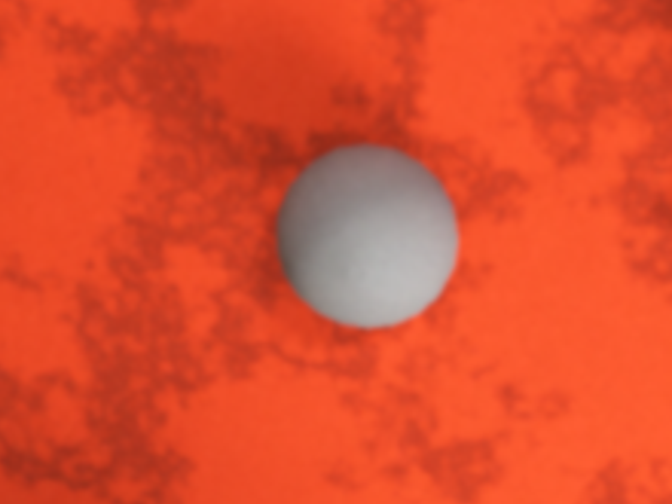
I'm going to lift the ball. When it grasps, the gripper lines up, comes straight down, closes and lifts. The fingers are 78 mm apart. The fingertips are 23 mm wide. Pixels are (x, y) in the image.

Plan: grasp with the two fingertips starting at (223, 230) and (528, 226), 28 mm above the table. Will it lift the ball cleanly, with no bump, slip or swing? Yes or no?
Yes
